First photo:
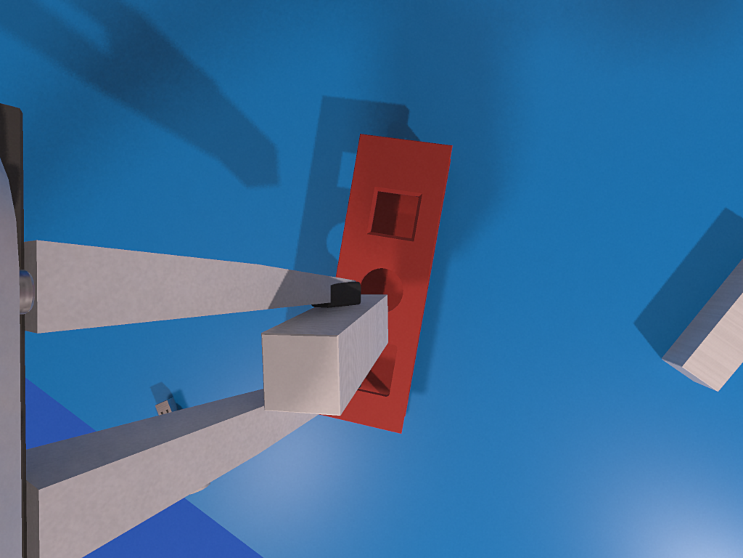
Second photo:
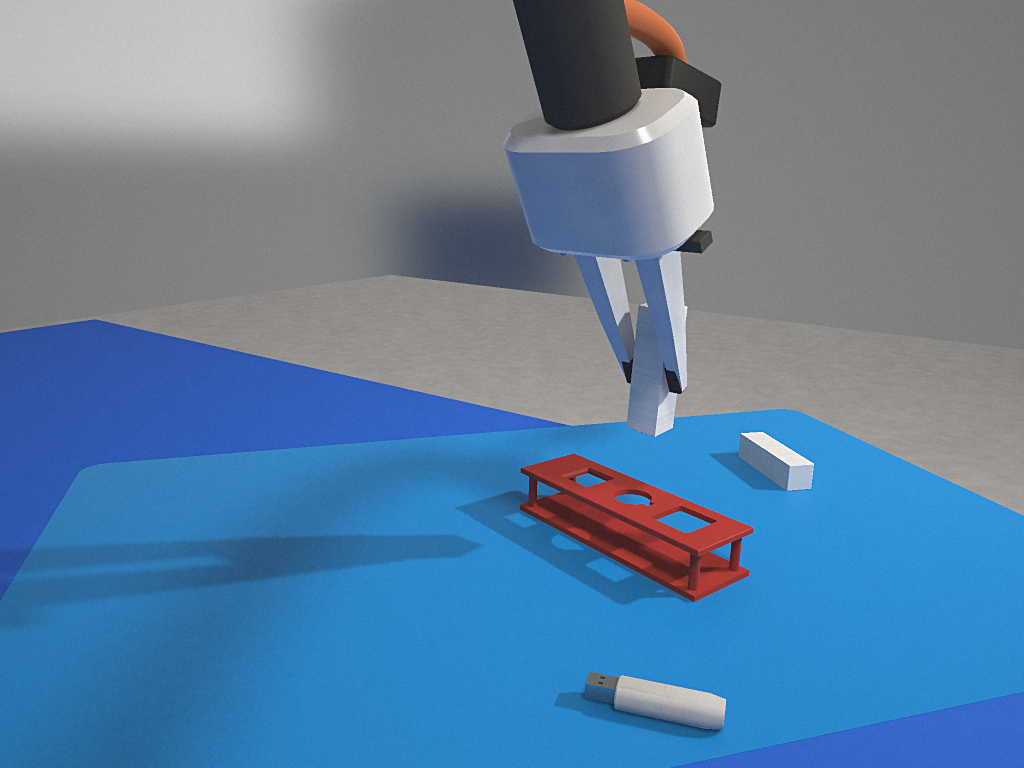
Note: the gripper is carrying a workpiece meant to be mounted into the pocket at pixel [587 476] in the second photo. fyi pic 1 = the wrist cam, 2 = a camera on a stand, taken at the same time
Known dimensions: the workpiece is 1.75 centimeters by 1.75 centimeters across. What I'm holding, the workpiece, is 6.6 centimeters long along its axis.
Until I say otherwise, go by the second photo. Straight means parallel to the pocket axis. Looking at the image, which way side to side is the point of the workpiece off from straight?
Left
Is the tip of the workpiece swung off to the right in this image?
No.
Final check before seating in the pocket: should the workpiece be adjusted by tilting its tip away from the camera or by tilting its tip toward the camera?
It should be adjusted by tilting its tip 5° toward the camera.
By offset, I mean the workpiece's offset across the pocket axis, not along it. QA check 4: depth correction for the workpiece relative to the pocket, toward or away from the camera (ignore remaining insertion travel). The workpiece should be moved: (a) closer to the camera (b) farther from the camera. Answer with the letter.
b
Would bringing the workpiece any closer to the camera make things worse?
Yes
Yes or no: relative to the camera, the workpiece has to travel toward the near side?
No
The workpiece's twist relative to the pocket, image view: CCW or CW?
CCW
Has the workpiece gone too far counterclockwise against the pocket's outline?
Yes
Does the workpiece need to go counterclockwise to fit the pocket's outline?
No
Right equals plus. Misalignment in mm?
32.5 mm
